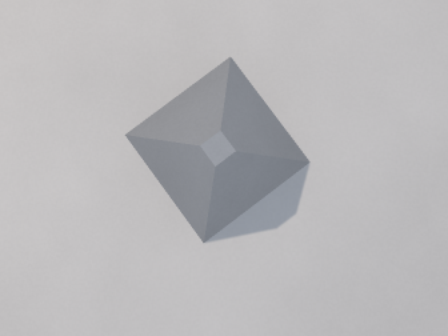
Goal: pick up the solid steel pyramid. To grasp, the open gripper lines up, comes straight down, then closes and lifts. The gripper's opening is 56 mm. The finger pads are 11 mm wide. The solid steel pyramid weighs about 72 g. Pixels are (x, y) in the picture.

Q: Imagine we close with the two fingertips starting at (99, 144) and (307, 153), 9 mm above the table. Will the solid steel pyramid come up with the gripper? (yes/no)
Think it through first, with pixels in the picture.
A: Way in: clear.
The fingers overlap it by 7 mm from their tips.
They meet a corner or a slope.
That's too steep for friction to hold.
Answer: no
